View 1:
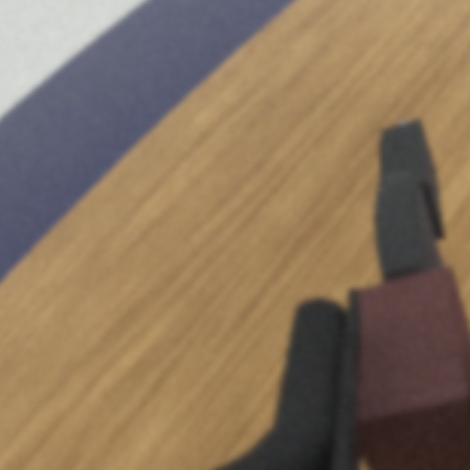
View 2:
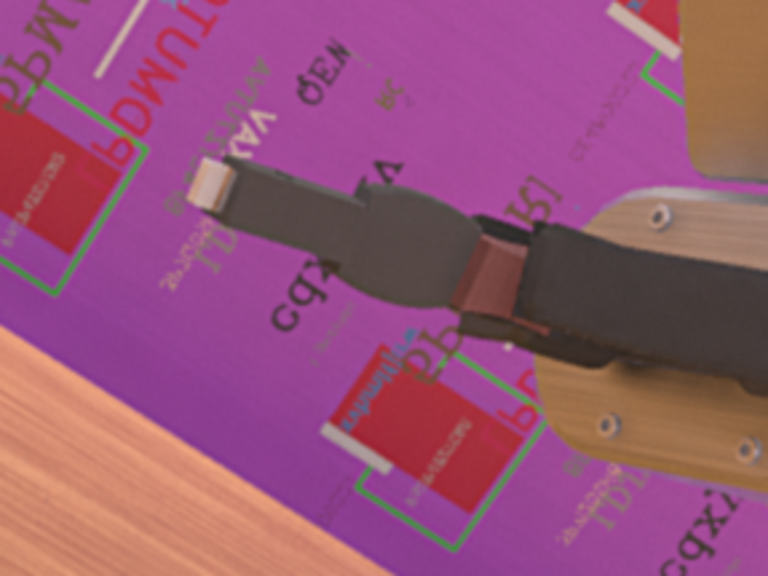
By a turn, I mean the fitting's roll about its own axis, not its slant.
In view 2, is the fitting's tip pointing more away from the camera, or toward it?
toward
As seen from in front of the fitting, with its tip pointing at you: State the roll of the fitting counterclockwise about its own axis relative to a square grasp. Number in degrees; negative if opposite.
-17
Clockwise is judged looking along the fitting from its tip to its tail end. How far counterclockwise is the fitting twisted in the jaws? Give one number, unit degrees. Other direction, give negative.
-17
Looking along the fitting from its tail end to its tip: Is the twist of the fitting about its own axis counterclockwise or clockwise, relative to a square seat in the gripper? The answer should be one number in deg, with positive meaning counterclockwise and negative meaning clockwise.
17
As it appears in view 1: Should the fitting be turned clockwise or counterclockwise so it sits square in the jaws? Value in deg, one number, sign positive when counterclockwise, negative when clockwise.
-17
